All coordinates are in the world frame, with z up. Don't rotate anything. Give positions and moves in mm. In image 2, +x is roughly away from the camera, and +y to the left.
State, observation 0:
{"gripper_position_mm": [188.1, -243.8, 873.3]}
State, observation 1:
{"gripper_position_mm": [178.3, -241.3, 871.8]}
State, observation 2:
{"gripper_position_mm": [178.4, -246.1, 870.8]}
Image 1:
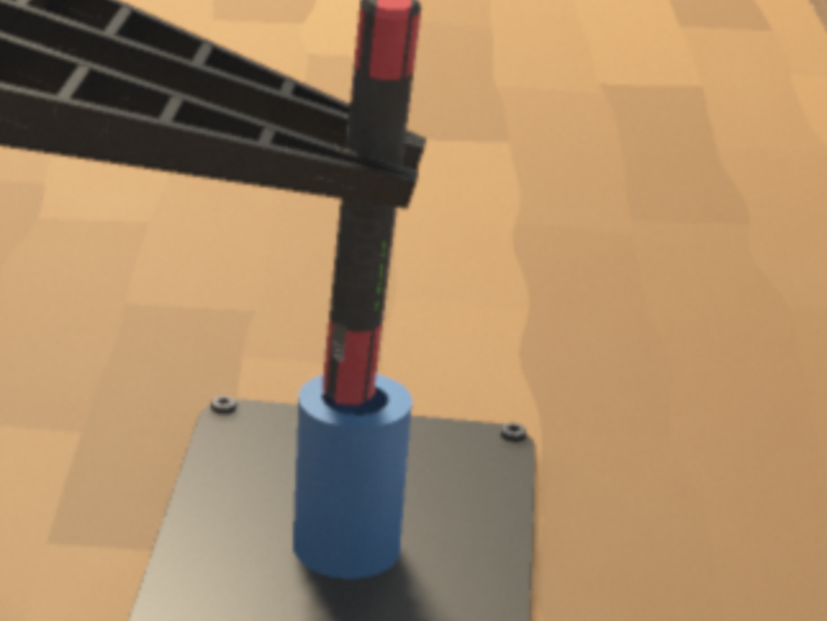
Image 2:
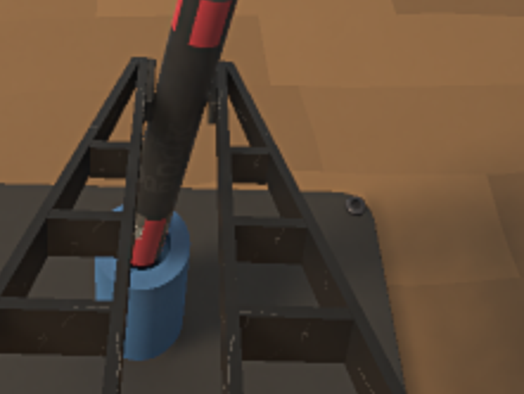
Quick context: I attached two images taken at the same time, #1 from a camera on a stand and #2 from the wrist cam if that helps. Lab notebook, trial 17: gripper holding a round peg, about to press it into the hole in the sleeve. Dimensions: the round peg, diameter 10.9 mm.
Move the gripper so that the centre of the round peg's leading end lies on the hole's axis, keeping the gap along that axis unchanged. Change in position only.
[1.7, -0.6, 0.0]
